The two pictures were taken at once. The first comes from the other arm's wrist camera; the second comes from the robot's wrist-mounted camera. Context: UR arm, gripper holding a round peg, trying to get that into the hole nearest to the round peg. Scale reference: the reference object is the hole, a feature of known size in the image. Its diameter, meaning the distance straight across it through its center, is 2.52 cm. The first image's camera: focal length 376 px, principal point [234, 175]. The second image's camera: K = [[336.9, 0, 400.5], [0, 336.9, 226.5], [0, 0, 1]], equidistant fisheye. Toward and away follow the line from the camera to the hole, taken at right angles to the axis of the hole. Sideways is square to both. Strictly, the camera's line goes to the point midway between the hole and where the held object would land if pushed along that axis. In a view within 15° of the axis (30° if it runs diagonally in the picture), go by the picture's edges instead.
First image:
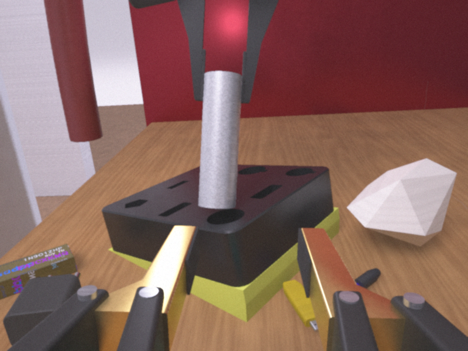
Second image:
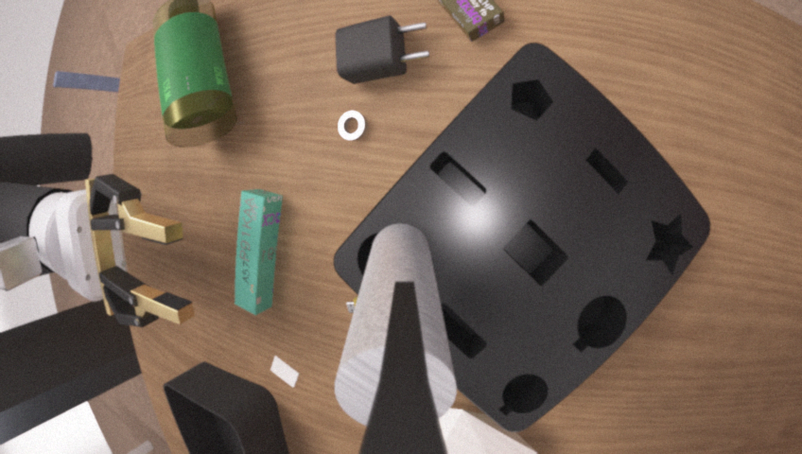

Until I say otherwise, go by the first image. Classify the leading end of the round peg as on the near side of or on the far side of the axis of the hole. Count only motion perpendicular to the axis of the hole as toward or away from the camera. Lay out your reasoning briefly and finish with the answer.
The first image: tip at [216, 205], hole at [225, 216]
The second image: tip at [400, 251], hole at [383, 259]
Let g be the gap along the axis, d the offset away from the first image's camera, and s the offset to the right in the first image
s ≈ -4.2 mm
In the first image it looks 8.0 mm out along the axis: 0.93 g + 0.36 d = 8.0
In the second image it looks -8.5 mm out along the axis: 0.3 g - 0.88 d + 0.38 s = -8.5
Solving: g = 4.9 mm, d = 9.5 mm
So: Far side

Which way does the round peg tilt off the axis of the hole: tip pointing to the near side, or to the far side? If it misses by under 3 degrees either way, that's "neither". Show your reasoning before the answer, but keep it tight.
If it were straight, the round peg would be seen about 71° from end-on
It's seen about 83° from end-on
Its rear end leans 83 - 71 = 12° to the far side, so its tip points to the near side
So: Near side

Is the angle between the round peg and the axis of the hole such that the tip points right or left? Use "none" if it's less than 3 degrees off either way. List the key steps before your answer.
Tip at [216, 205]
50 mm back along its center line: [220, 131]
If it were straight, that would be at [202, 133]
The difference has a component of 18.8 px right
At about 1.53 px/mm, that's 18.8 / 1.53 = 12.3 mm
Its rear end leans asin(12.3 / 50) = 14° that way, so its tip points left
So: Left

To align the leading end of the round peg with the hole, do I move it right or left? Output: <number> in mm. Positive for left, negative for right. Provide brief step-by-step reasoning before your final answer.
Tip at [216, 205], hole at [225, 216]
Gap along the axis ≈ 4.9 mm
Pushed straight in, it lands at [218, 212]
Its miss has a component of 6.4 px left
Scale that way ≈ 1.51 px/mm
Offset = 6.4 / 1.51 = 4.2 mm
So: -4.2
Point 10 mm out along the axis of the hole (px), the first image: [222, 202]
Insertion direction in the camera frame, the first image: [0.18, 0.95, 0.26]
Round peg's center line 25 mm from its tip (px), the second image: [399, 274]
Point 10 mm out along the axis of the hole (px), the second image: [376, 262]
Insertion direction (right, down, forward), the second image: [0.22, -0.03, 0.97]
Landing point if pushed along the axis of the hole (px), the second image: [403, 250]

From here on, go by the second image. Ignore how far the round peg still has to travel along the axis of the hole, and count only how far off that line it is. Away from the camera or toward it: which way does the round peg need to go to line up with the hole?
away

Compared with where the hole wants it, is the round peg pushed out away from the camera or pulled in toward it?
Pulled in
